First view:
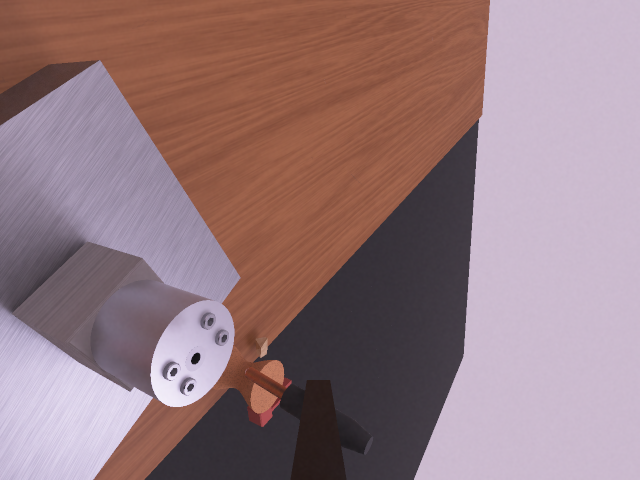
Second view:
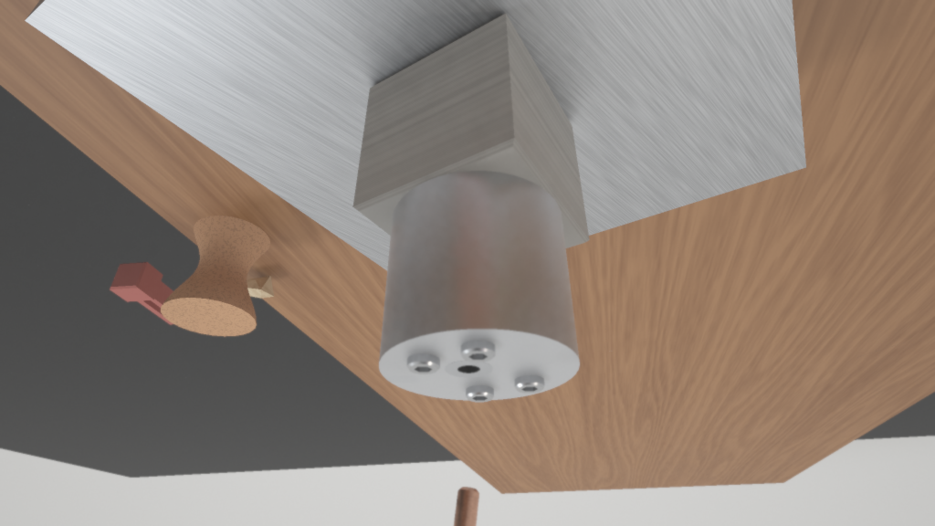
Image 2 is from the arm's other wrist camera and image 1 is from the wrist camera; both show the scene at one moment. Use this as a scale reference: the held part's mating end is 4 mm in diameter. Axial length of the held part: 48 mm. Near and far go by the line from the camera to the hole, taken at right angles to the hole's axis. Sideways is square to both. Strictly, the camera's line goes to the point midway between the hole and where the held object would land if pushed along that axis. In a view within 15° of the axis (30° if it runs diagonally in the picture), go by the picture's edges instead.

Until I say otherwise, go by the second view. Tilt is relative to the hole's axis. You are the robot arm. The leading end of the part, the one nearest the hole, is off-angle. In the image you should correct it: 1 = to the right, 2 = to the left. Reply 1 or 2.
2

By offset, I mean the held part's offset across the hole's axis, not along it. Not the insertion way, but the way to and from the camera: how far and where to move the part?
4 mm closer to the camera

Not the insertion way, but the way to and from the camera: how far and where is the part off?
4 mm too far from the camera

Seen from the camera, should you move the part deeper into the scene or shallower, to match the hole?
Shallower
